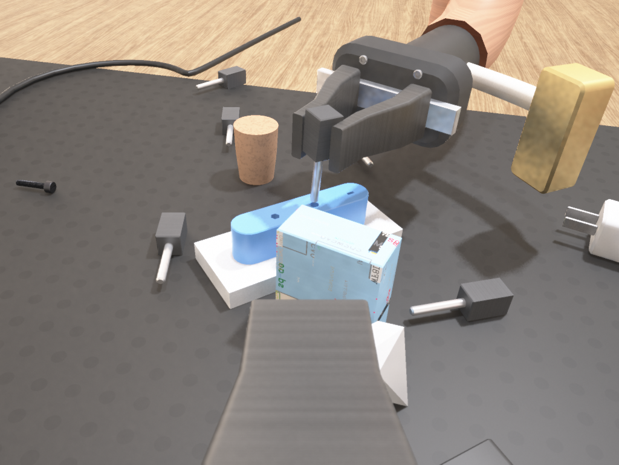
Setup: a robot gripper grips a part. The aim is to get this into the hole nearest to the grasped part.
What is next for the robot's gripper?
Tilt the part's tail end 3 deg to the left, pivoting on its lower end. Then slide it straight in.

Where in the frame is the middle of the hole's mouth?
[314, 204]

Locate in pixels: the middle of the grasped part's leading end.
[313, 201]

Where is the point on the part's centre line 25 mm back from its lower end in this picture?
[318, 160]

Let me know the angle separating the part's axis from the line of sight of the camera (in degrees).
55

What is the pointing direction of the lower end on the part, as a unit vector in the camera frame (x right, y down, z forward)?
[-0.09, 0.78, 0.62]

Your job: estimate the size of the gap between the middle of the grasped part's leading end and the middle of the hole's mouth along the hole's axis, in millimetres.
2

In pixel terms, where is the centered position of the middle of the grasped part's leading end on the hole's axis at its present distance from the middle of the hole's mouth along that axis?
[314, 200]

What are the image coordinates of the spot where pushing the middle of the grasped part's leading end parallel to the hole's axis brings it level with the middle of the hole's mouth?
[313, 204]
